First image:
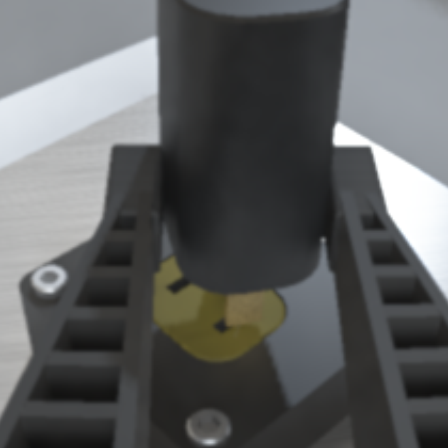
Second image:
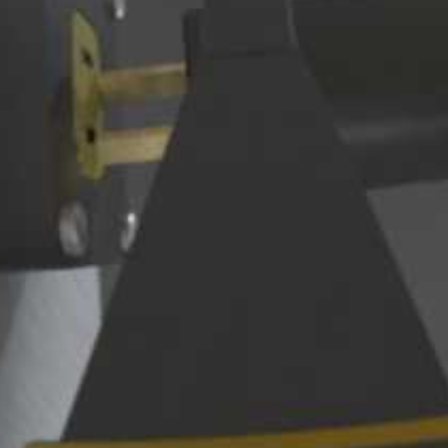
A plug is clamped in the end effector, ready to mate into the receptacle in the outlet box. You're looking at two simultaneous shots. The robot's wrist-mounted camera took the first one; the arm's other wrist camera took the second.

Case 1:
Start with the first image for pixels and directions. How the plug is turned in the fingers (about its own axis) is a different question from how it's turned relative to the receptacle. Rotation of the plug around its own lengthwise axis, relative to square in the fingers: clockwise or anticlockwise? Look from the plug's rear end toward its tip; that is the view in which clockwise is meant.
anticlockwise

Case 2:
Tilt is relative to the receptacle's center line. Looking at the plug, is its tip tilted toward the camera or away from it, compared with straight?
toward

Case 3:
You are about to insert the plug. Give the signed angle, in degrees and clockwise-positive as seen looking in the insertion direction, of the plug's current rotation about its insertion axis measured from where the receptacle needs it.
+30°

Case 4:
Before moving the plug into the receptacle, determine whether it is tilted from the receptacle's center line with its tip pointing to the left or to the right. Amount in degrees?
0°

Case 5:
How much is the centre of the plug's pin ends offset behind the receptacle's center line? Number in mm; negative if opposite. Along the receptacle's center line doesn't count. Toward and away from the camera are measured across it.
0
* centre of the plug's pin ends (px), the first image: x=234, y=297
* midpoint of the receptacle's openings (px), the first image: x=208, y=300
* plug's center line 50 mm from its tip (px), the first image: x=245, y=51
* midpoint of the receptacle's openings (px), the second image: x=89, y=96
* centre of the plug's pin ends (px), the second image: x=98, y=118
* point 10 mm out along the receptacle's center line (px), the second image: x=150, y=90
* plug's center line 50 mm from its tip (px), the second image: x=401, y=83
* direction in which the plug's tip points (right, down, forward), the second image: [-0.99, 0.11, 0.03]
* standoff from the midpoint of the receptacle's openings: 0 mm
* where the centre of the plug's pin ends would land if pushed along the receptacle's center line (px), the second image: x=95, y=118
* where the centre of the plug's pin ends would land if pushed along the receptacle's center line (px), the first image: x=234, y=299
